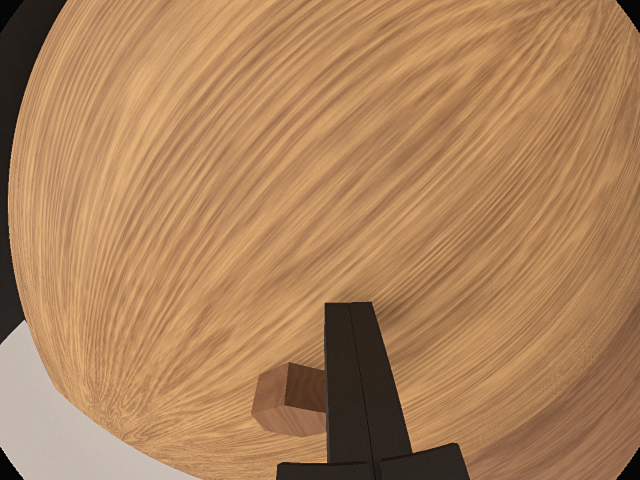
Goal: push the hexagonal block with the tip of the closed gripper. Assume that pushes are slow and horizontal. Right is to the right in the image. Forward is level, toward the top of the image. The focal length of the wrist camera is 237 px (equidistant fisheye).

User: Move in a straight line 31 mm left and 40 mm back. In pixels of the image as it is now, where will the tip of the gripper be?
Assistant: [281, 373]

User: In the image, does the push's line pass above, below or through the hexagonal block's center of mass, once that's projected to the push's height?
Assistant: Above it

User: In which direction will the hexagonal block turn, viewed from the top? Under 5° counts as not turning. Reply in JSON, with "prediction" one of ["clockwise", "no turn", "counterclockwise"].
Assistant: {"prediction": "counterclockwise"}

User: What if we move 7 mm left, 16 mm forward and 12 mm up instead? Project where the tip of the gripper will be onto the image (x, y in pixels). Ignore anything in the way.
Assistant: [333, 310]
